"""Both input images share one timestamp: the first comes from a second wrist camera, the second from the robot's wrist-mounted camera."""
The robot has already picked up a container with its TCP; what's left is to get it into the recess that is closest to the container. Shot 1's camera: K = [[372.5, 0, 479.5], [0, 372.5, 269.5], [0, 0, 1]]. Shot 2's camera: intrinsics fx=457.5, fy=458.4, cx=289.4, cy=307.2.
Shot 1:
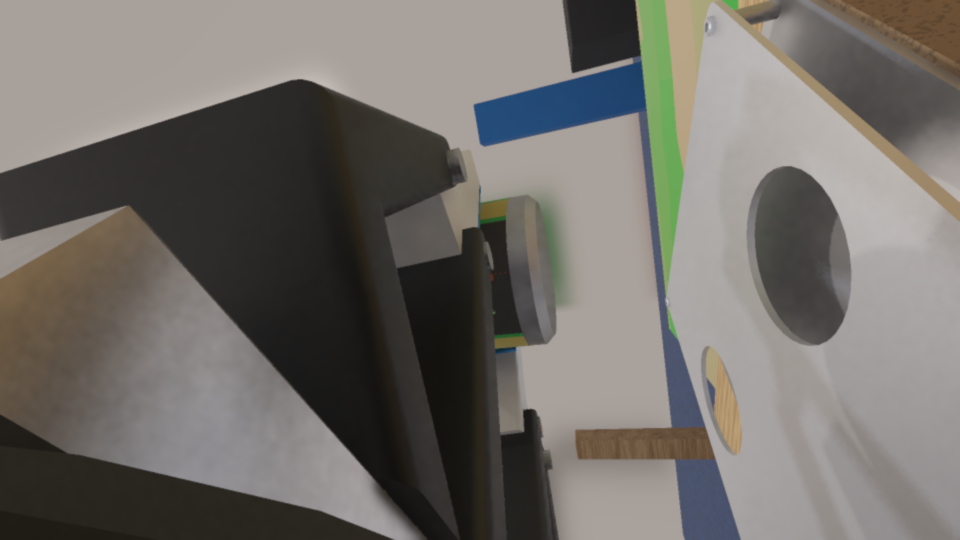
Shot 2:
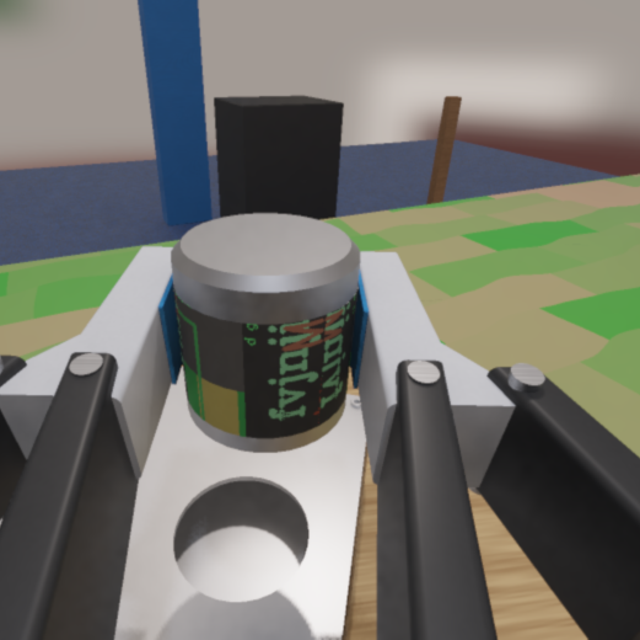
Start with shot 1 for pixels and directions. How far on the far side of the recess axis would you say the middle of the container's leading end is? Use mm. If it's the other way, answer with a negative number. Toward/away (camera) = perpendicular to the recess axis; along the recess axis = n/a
-7.3

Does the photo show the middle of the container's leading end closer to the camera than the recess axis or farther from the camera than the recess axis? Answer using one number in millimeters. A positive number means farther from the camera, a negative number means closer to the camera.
-7.3
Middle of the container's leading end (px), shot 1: (546, 267)
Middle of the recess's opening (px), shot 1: (787, 256)
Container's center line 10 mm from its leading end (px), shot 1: (507, 272)
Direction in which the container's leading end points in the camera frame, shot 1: [0.96, -0.13, -0.25]
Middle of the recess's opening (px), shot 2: (242, 530)
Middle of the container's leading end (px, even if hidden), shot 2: (267, 399)
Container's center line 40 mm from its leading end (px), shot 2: (266, 240)
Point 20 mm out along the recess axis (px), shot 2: (239, 485)
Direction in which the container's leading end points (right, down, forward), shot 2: [-0.02, 0.87, 0.49]
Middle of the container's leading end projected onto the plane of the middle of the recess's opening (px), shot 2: (268, 541)
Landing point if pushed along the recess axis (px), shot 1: (802, 233)
